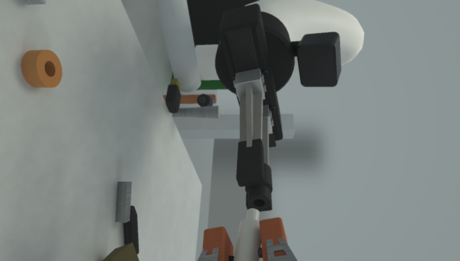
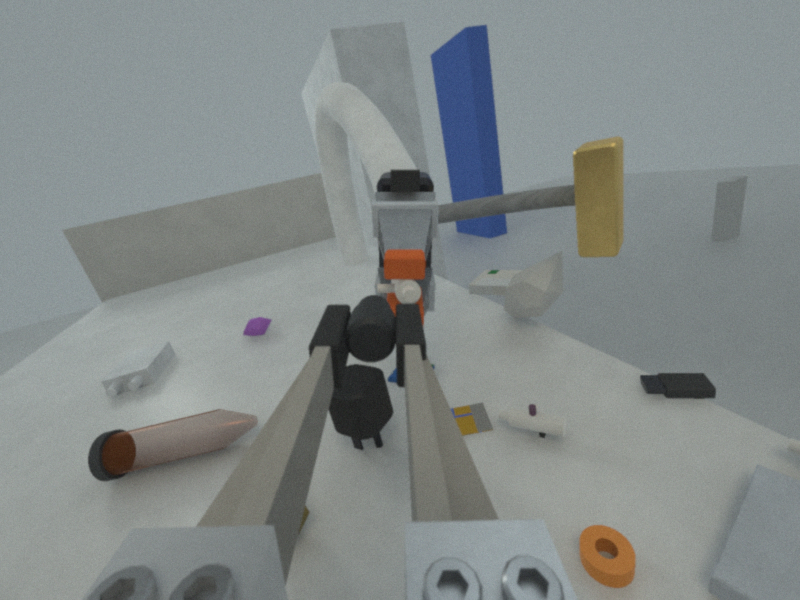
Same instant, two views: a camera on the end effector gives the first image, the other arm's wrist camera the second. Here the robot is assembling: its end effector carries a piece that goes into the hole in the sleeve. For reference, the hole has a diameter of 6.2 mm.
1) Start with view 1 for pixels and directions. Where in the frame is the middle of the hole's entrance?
(259, 203)

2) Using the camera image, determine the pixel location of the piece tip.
(253, 211)

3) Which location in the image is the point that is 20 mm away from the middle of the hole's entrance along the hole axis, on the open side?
(259, 238)

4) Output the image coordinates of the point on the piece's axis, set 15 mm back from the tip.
(248, 243)

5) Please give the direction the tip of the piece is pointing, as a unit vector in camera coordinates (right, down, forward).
[0.19, -0.69, 0.70]

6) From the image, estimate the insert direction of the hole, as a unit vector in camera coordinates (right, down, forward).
[0.06, -0.62, 0.78]

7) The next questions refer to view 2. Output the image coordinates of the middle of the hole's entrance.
(374, 310)

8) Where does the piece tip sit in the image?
(410, 295)

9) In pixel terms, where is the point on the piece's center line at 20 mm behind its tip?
(405, 286)

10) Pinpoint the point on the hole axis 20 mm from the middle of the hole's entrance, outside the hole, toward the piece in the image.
(376, 291)

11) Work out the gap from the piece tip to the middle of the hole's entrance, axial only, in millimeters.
14.5

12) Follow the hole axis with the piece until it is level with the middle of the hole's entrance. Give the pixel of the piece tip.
(412, 310)

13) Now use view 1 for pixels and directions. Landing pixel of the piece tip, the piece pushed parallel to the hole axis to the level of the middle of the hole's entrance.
(253, 186)

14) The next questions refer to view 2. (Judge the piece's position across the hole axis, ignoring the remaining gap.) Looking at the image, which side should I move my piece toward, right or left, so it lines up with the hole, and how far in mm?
Left, 13.4 mm

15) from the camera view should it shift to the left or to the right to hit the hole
to the left

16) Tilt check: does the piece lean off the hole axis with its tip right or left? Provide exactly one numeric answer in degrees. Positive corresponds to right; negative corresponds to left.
+4

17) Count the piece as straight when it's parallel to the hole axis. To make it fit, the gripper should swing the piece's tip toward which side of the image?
Left

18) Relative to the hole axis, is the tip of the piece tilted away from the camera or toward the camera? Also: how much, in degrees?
9° toward

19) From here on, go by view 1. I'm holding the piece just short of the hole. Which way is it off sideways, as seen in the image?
Left.

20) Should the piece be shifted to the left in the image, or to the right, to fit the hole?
It should be shifted to the right.

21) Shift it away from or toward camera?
Away

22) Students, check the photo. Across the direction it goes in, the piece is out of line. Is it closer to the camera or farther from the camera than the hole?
Closer
